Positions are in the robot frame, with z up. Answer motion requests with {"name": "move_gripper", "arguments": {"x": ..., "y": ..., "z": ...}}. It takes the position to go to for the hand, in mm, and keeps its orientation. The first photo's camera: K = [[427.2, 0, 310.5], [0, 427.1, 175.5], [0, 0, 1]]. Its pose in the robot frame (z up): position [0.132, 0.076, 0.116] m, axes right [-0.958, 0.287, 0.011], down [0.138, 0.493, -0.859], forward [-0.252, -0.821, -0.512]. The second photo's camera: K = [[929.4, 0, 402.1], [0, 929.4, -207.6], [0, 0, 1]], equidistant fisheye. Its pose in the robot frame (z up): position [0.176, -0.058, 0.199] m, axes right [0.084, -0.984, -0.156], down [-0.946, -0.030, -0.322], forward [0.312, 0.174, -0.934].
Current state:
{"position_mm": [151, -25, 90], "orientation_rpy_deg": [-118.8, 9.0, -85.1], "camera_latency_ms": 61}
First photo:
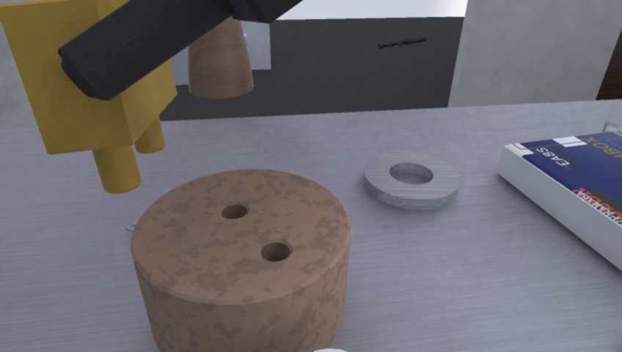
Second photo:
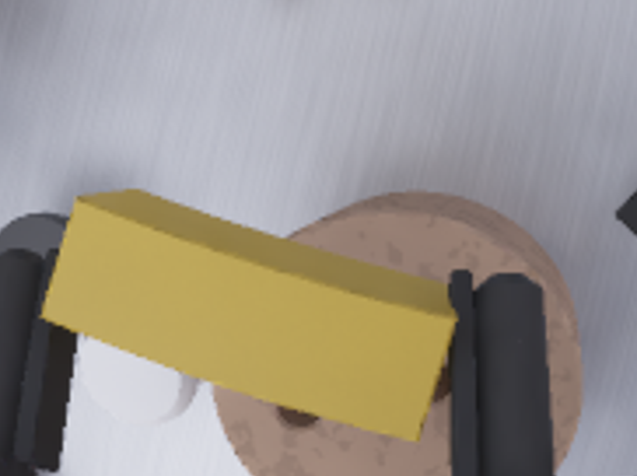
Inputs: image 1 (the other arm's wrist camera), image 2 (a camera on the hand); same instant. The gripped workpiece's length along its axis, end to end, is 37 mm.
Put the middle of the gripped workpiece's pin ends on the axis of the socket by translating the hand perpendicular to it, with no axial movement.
{"name": "move_gripper", "arguments": {"x": 124, "y": -33, "z": 90}}
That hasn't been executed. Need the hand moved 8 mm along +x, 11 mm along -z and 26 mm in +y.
{"name": "move_gripper", "arguments": {"x": 159, "y": 1, "z": 79}}
